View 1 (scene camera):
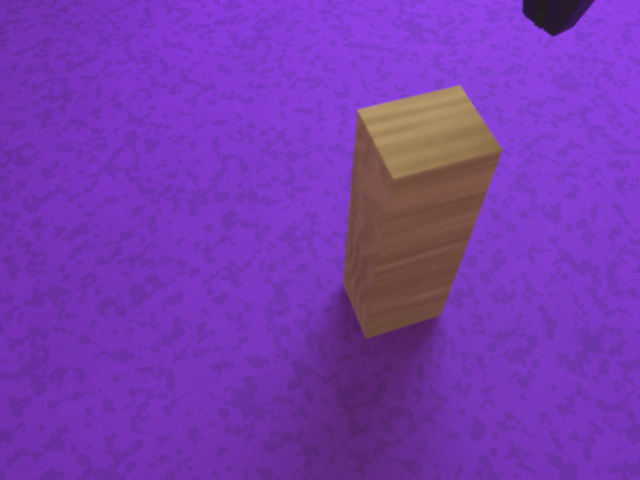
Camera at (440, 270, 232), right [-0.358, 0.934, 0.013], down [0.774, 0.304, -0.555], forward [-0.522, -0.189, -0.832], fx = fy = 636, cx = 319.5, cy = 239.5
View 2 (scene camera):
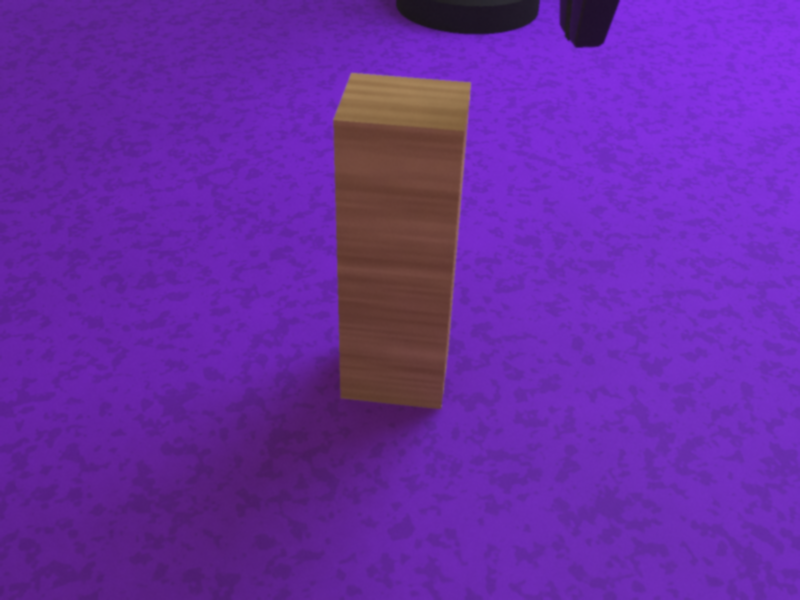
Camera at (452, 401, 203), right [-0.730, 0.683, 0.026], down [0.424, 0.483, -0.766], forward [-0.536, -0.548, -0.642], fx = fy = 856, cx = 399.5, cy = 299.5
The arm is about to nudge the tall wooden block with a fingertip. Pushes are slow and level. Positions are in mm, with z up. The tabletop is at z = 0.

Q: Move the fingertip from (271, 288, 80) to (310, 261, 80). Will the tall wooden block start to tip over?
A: Yes.
